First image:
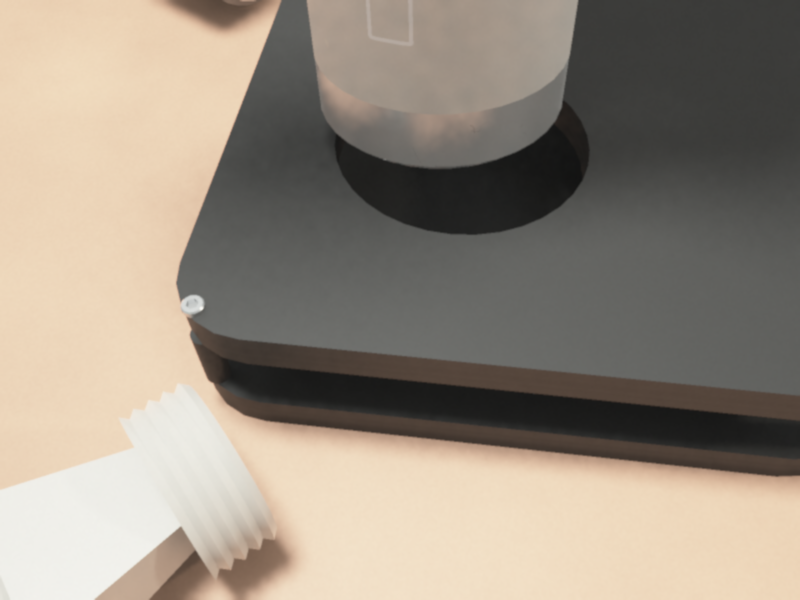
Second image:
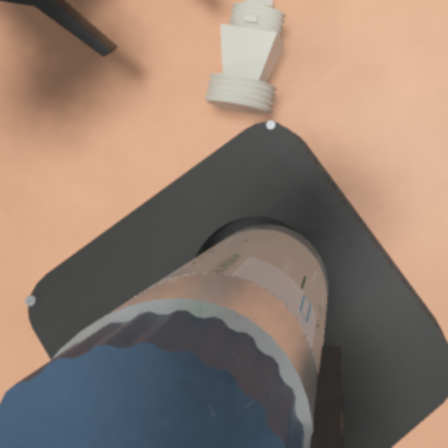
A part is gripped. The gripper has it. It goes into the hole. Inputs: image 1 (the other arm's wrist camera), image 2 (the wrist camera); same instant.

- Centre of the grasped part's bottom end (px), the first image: (440, 98)
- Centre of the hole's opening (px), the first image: (461, 140)
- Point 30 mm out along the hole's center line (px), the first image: (471, 9)
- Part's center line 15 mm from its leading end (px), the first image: (441, 30)
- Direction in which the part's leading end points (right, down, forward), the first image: [0.03, 0.66, 0.75]
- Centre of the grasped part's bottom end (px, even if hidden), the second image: (265, 287)
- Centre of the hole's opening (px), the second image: (253, 282)
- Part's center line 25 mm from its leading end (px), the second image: (250, 311)
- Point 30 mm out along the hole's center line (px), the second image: (227, 306)
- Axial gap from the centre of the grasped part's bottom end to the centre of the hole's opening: 7 mm
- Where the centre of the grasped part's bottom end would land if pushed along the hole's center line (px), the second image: (269, 283)
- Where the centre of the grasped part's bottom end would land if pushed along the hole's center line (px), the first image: (439, 124)
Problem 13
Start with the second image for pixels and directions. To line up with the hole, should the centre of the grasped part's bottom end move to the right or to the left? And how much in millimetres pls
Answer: 7 mm left
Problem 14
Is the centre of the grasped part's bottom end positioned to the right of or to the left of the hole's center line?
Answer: Right
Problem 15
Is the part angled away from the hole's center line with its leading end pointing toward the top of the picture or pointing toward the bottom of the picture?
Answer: Up
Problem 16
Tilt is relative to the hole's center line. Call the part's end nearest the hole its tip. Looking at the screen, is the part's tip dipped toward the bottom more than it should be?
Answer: No
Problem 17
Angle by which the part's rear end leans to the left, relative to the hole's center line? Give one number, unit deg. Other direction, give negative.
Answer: -4
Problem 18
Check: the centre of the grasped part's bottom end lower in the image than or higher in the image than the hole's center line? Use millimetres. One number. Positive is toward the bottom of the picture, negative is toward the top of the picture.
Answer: 0
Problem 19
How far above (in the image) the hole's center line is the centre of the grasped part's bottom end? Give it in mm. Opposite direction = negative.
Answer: 0
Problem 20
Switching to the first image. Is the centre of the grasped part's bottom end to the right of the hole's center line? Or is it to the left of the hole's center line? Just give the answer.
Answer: Left
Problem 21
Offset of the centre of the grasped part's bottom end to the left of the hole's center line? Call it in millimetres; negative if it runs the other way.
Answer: 5
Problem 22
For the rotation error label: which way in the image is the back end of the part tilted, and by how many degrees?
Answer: Left, 2°
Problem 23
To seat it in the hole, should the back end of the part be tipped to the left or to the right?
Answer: right
